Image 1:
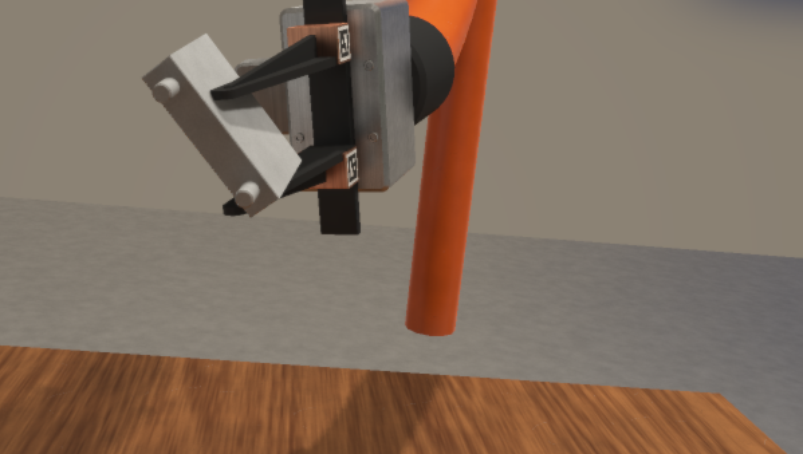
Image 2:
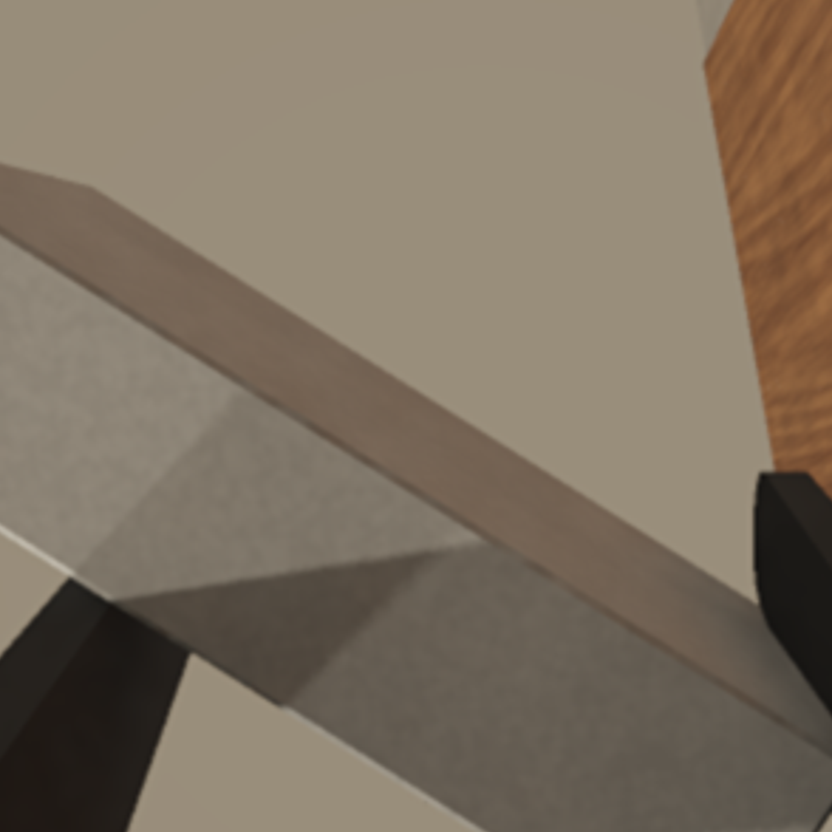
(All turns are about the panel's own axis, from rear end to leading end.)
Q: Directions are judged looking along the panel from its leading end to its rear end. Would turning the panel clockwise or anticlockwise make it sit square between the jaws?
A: Clockwise
